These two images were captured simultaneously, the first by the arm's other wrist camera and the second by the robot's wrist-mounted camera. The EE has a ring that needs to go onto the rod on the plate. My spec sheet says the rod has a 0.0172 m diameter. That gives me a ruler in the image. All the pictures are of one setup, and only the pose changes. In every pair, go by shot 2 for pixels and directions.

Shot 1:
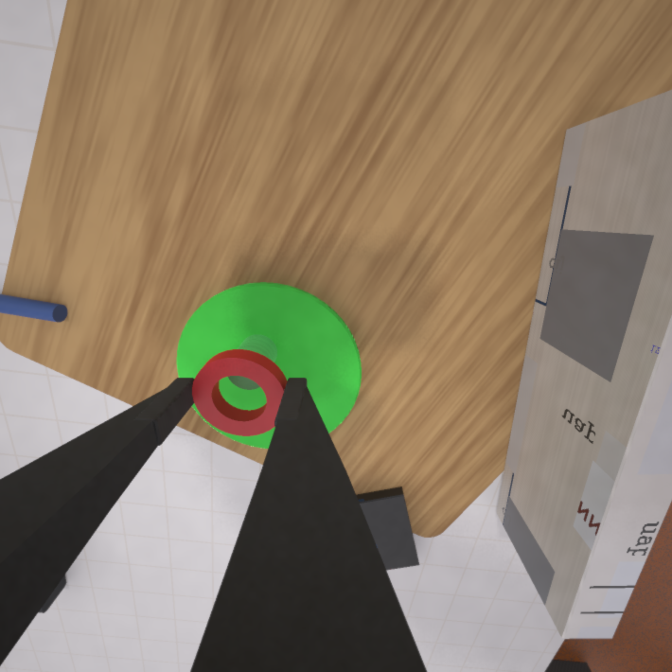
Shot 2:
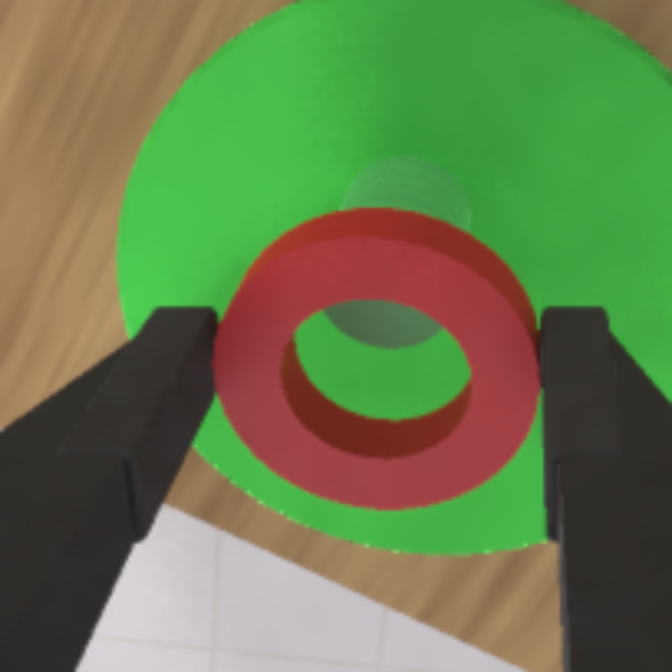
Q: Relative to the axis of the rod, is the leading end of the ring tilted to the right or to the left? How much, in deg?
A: Right, 1 degree
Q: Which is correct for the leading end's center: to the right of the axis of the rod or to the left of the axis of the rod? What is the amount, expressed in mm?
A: Right, 1.5 mm
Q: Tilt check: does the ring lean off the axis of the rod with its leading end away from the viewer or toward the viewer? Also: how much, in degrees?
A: Toward, 4 degrees
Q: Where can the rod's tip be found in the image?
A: (388, 284)
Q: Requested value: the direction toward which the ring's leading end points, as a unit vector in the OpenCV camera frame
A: [0.04, -0.40, 0.92]
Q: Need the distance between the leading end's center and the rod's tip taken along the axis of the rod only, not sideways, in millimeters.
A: 5.8 mm

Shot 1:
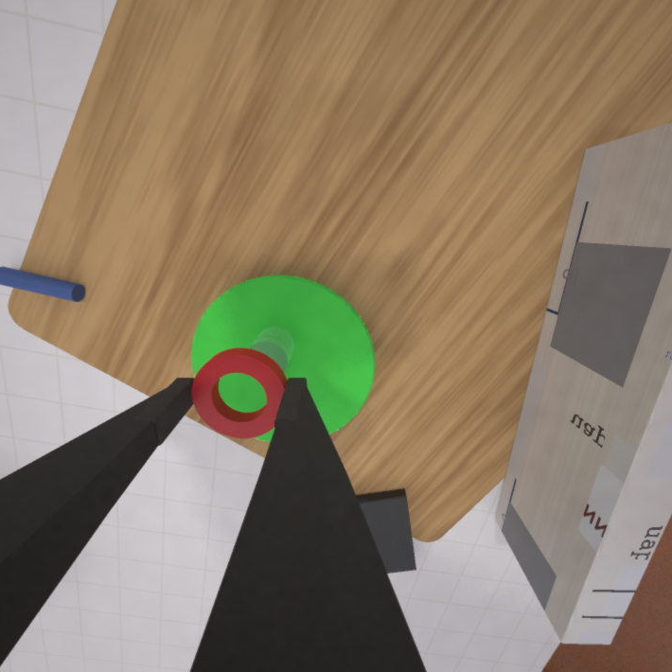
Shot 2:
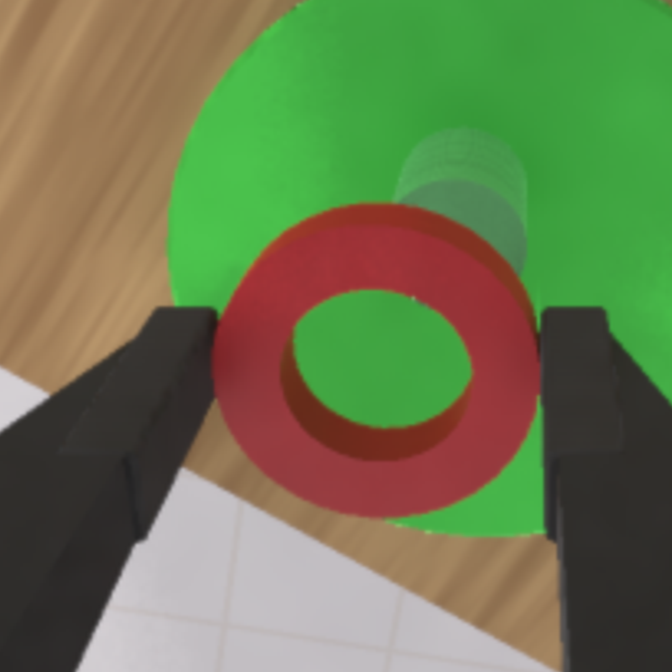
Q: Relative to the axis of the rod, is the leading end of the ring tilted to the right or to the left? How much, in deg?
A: Right, 1 degree
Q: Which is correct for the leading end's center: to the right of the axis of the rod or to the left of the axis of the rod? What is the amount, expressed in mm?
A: Left, 5.6 mm
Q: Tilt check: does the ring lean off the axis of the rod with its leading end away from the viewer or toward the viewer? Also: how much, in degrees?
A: Away, 1 degree
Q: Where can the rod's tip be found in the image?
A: (454, 247)
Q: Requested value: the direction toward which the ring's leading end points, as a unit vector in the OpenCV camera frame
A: [0.02, -0.30, 0.95]
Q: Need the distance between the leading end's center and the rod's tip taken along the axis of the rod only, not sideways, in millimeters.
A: 8.2 mm

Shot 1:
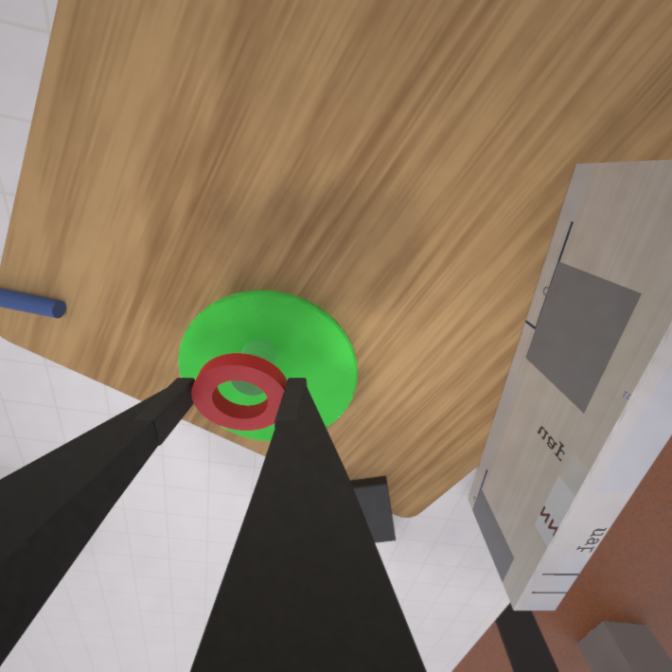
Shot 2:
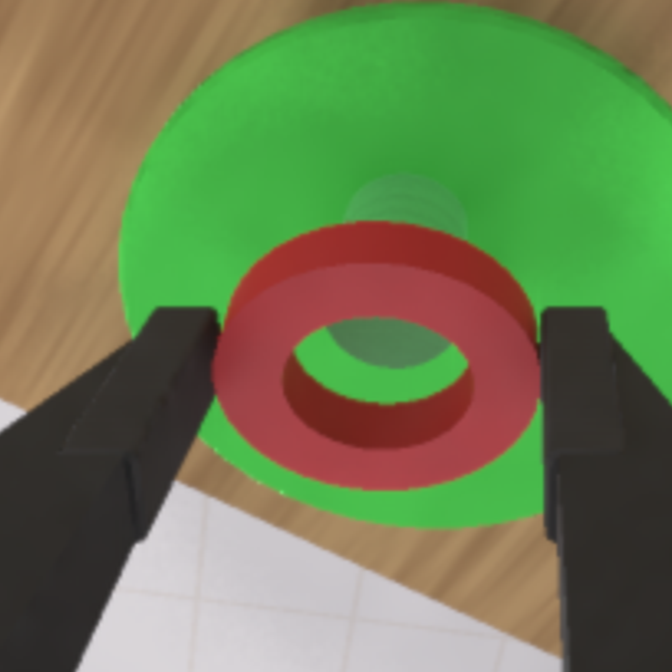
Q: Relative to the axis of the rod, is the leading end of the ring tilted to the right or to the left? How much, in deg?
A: Left, 2 degrees
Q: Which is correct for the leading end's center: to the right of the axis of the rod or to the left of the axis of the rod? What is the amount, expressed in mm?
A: Left, 0.5 mm
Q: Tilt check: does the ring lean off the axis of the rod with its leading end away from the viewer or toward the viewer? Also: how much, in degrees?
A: Toward, 8 degrees
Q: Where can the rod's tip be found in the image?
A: (392, 311)
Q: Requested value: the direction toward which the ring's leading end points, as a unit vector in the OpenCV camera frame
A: [-0.03, -0.57, 0.82]
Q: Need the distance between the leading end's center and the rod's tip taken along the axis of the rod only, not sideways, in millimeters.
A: 9.3 mm
